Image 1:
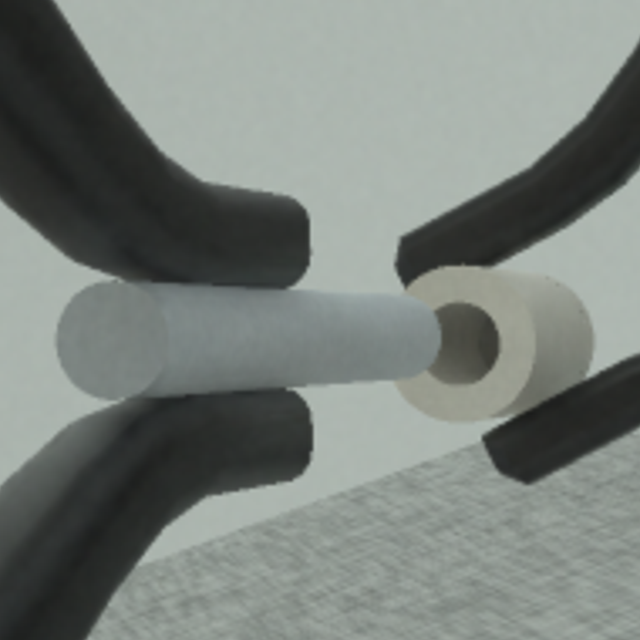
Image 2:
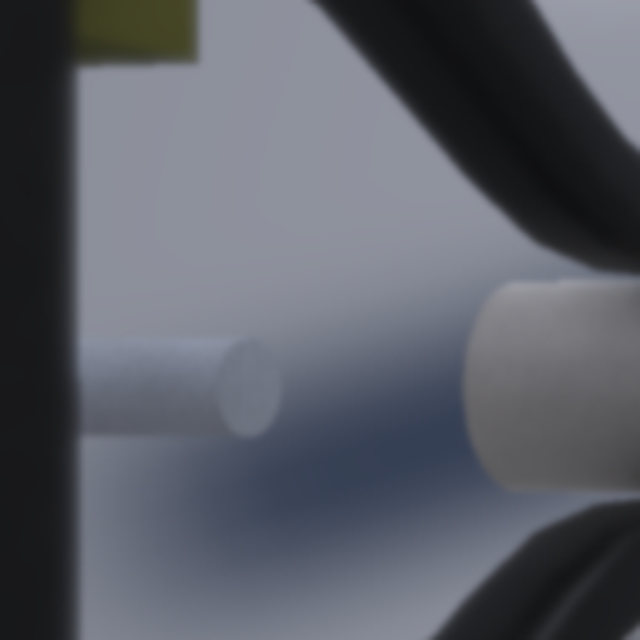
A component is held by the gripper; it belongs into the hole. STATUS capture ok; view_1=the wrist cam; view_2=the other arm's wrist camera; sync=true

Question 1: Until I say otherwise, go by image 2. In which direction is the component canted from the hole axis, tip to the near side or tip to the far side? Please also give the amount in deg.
0°

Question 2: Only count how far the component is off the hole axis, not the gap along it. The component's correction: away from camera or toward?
Away from the camera.

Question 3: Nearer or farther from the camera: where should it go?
farther
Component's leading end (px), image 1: (400, 337)
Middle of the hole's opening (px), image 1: (459, 344)
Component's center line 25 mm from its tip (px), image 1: (295, 338)
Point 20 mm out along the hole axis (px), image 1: (393, 345)
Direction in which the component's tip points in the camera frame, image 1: [0.15, 0.01, 0.99]
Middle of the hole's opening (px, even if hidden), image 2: (521, 387)
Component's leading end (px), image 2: (249, 387)
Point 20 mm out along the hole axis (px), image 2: (289, 387)
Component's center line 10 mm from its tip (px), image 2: (137, 387)
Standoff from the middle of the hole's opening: 22.4 mm
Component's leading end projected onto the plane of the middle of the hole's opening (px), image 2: (509, 386)
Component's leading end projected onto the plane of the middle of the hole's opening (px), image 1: (473, 336)

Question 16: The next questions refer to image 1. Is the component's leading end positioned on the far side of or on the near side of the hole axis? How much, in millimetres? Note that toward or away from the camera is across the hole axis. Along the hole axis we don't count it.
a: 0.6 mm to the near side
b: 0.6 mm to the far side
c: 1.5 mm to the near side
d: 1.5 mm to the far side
c
